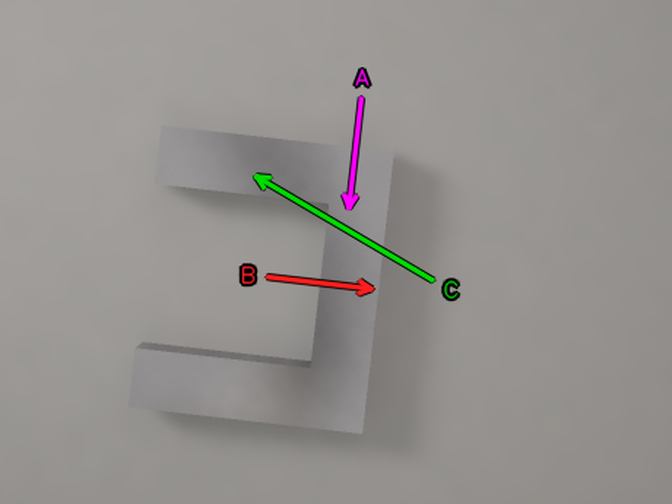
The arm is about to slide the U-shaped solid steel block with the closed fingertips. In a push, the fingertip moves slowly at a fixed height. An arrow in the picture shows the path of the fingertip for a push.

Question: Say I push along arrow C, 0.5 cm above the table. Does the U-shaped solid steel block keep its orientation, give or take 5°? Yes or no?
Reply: No
